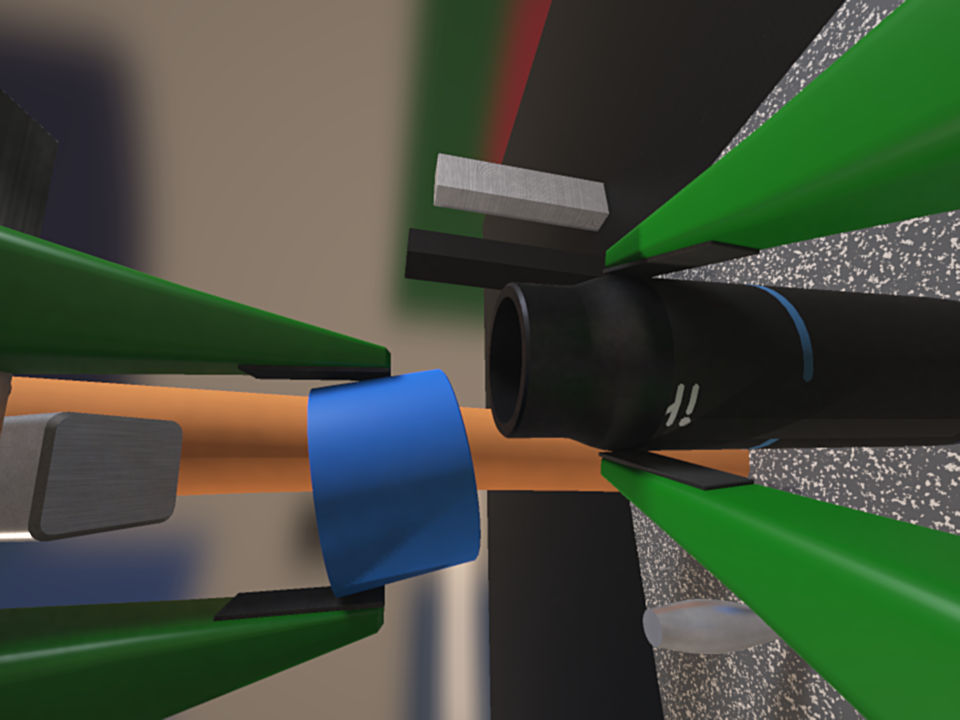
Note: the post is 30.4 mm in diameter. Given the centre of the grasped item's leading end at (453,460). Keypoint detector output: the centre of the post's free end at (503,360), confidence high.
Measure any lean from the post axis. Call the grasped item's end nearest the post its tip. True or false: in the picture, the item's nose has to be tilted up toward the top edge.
False

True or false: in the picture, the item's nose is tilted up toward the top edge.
True

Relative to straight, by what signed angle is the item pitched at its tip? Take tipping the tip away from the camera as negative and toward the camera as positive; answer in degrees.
-2°

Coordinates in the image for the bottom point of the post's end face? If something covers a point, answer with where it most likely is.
(503,434)

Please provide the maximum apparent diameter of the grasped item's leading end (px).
194

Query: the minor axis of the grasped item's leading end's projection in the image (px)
31

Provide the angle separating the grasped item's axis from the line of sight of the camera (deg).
81

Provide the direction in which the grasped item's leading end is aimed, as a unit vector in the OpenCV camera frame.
[0.96, -0.14, 0.25]

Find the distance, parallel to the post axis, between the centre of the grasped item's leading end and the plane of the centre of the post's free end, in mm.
9.5 mm

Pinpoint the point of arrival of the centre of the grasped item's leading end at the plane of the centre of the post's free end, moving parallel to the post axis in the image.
(502,459)

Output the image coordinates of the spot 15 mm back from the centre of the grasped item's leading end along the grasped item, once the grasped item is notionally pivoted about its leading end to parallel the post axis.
(372,462)
